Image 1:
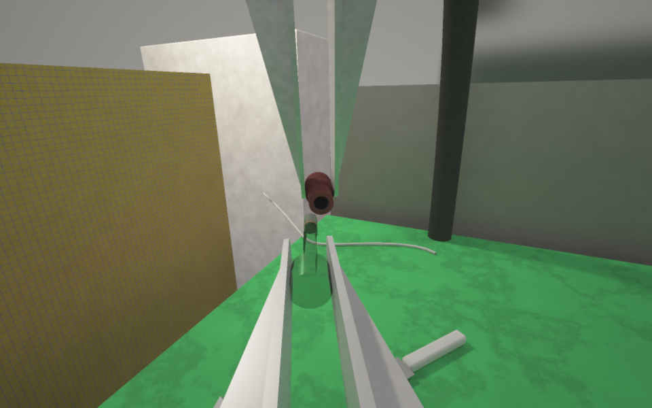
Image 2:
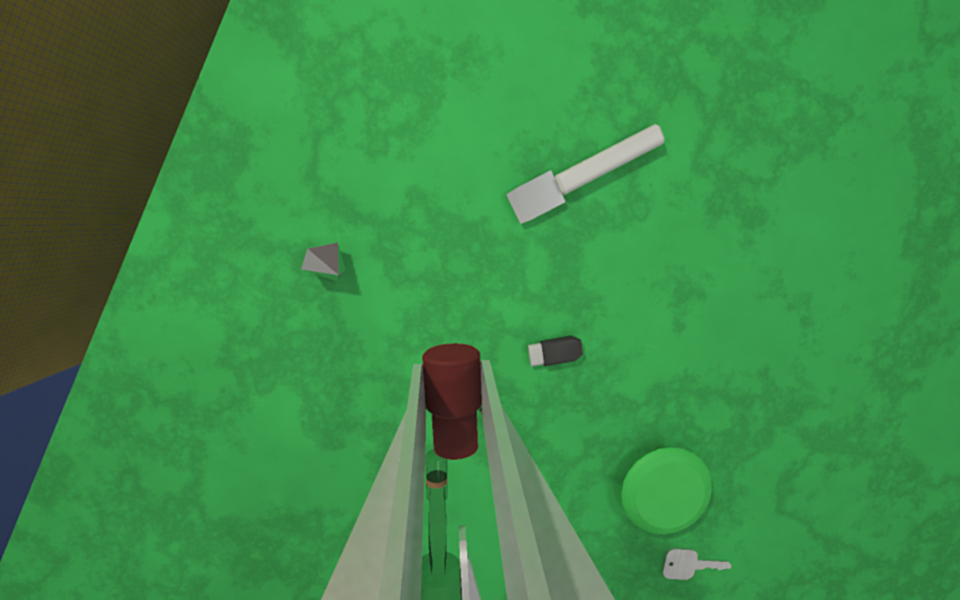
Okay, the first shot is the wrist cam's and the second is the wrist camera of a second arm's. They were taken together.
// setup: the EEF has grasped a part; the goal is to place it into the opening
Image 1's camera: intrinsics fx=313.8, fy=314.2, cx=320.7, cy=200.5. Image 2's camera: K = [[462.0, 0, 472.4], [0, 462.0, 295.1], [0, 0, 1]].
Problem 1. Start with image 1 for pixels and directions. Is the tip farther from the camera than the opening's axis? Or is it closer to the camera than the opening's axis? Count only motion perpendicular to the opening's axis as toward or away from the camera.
Farther

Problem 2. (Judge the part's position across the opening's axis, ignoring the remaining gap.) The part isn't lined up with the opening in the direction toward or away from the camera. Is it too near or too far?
Too far

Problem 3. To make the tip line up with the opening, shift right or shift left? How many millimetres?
6.3 mm right

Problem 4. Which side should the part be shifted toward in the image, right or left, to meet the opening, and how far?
Right, 6.3 mm

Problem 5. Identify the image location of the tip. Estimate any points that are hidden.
(310, 218)

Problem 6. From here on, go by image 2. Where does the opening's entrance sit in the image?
(455, 447)

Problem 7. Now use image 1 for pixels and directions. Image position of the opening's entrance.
(321, 203)

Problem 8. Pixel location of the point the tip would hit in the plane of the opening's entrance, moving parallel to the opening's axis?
(310, 214)

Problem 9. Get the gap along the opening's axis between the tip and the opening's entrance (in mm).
5.3

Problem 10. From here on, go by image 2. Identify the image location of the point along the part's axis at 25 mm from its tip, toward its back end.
(437, 525)

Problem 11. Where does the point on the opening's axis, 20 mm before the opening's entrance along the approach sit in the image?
(459, 508)

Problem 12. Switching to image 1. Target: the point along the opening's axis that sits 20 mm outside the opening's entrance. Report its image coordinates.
(324, 221)

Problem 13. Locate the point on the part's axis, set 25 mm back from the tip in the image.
(310, 246)

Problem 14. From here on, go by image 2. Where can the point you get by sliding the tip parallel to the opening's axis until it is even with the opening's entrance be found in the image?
(435, 437)

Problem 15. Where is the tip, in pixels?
(436, 454)
